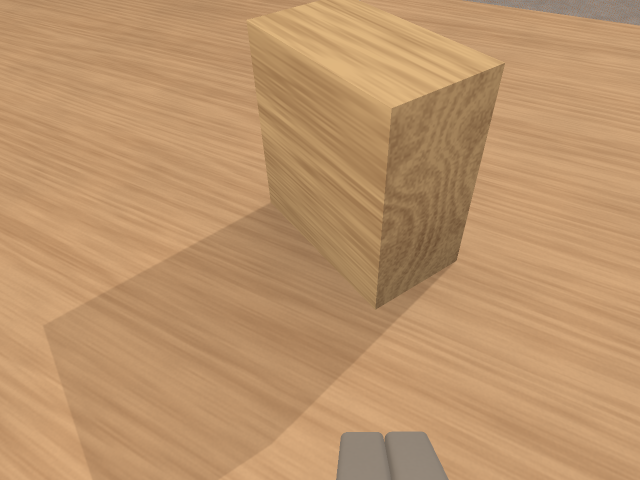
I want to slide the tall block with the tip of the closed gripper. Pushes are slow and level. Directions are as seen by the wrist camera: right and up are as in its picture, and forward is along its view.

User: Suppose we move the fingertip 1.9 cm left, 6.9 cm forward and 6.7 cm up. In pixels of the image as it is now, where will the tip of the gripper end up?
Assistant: (303, 189)

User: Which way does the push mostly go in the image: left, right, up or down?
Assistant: up

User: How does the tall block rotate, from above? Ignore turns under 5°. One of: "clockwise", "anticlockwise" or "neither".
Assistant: clockwise

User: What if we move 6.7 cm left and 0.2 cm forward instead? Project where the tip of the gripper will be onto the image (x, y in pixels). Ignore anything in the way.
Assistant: (72, 465)

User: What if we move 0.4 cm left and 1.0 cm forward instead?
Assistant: (360, 449)

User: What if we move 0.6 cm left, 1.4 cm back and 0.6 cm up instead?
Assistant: (361, 477)

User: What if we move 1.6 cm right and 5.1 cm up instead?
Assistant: (458, 228)

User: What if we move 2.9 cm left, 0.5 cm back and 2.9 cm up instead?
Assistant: (246, 339)
